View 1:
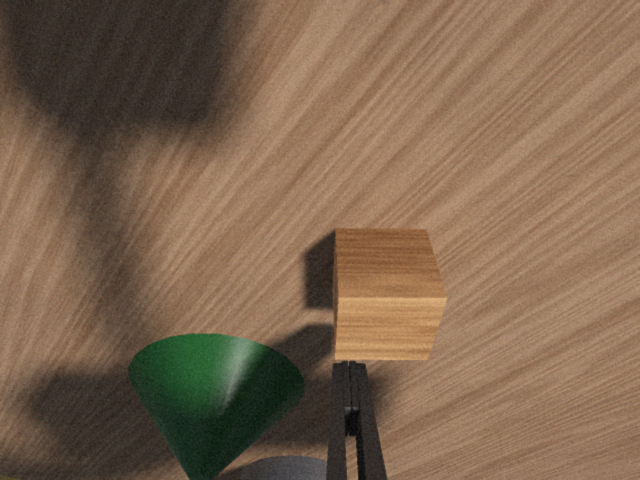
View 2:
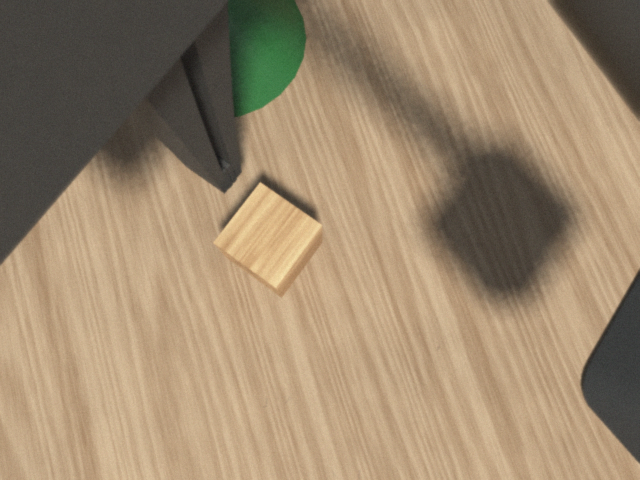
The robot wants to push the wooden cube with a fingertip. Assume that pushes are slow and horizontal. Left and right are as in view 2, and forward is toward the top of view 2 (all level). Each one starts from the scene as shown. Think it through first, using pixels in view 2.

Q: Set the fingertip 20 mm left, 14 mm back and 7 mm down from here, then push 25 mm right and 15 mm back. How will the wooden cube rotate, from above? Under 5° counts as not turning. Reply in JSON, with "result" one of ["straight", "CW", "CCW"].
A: Center of mass: [271, 242]
Path: [160, 215] to [227, 255]
Looking along the push, its line passes 12 mm right of the center of mass.
Pushing on the right turns it counterclockwise.
Answer: {"result": "CCW"}

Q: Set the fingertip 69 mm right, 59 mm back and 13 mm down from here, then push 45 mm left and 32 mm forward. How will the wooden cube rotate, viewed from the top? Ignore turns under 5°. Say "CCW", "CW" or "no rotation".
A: Center of mass: [271, 242]
Path: [412, 344] to [286, 254]
The line of the push goes through the center of mass.
That leaves almost no lever to turn it.
Answer: no rotation

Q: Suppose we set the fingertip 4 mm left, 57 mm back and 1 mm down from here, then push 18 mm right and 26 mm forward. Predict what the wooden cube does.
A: Center of mass: [271, 242]
Path: [194, 334] to [252, 258]
Looking along the push, its line passes 1 mm left of the center of mass.
That leaves almost no lever to turn it.
Answer: It slides along with almost no turn.

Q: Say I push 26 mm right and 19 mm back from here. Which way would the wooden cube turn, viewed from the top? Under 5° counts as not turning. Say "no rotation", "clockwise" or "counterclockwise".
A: Center of mass: [271, 242]
Path: [214, 170] to [287, 221]
Looking along the push, its line passes 8 mm left of the center of mass.
Pushing on the left turns it clockwise.
Answer: clockwise
